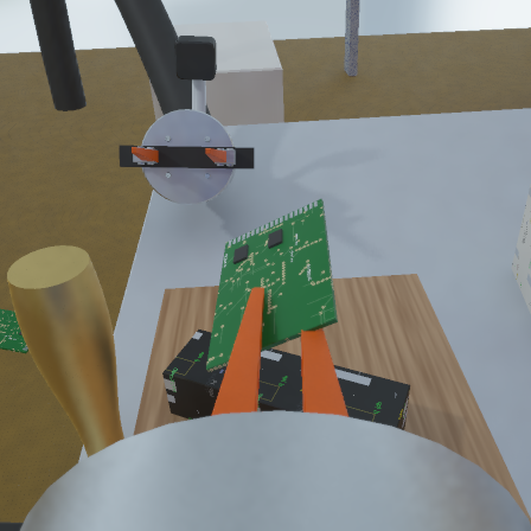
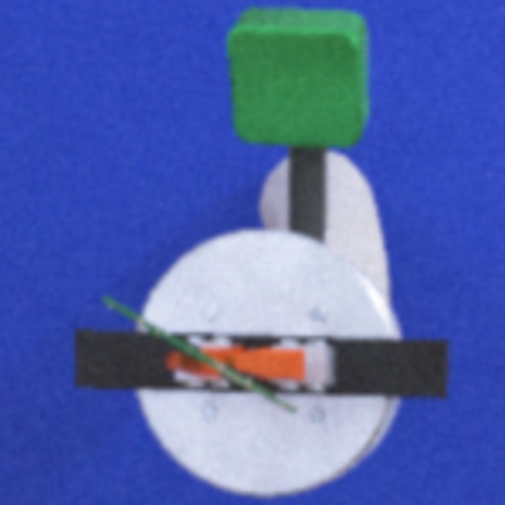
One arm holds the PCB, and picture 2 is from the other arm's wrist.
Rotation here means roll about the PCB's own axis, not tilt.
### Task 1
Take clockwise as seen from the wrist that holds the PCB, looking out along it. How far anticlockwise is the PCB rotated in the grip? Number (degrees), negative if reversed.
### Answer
+29

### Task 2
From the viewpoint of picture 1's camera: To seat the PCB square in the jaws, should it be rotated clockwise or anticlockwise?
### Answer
clockwise

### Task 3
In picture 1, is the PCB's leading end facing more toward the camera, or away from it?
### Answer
away
